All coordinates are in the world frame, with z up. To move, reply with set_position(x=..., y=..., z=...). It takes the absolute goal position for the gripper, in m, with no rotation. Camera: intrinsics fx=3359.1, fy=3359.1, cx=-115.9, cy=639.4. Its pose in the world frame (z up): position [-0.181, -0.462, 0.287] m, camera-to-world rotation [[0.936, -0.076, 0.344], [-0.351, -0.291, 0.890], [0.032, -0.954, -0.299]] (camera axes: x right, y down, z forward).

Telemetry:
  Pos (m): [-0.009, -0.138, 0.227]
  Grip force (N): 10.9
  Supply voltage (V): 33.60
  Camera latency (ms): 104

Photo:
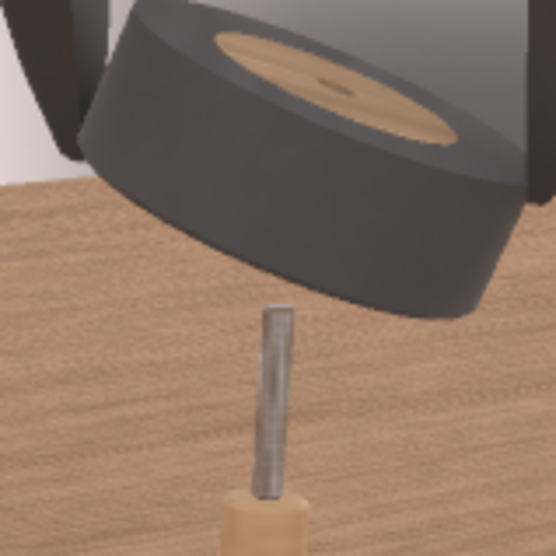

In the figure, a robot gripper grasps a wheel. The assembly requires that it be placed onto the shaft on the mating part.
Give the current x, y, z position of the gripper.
[-0.009, -0.138, 0.227]

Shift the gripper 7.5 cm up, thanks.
set_position(x=-0.009, y=-0.138, z=0.302)
